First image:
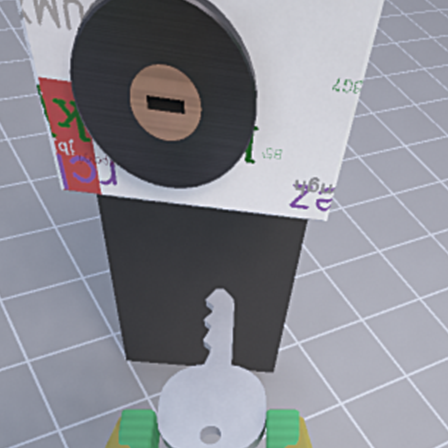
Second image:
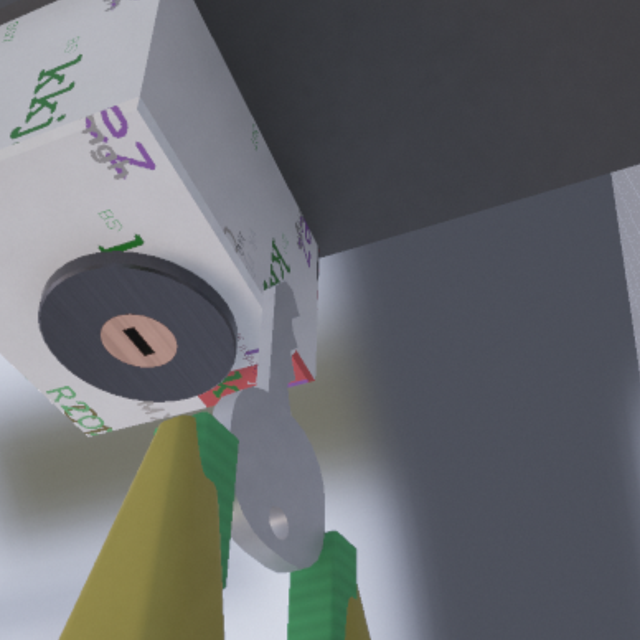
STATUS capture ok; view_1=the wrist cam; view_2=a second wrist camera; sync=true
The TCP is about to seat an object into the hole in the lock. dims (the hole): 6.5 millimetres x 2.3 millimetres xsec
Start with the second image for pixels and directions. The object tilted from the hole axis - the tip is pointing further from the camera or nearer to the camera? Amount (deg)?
0 deg
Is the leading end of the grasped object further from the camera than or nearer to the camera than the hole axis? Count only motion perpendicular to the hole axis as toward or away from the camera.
Nearer
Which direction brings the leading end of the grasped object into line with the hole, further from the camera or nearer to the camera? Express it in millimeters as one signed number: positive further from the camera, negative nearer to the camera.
27
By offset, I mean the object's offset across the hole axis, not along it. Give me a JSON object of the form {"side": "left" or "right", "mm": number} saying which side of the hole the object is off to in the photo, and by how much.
{"side": "right", "mm": 20}
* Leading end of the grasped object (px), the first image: (220, 292)
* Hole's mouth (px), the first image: (165, 104)
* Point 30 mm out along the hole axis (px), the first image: (146, 219)
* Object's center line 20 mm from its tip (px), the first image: (215, 365)
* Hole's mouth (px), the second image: (139, 341)
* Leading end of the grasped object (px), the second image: (283, 287)
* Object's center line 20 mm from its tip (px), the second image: (275, 405)
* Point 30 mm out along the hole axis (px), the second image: (113, 496)
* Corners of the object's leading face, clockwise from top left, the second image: (273, 285), (285, 280), (292, 289), (280, 294)
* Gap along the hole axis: 10 mm
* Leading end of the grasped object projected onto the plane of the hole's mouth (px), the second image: (286, 233)
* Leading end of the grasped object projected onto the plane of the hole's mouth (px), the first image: (222, 259)
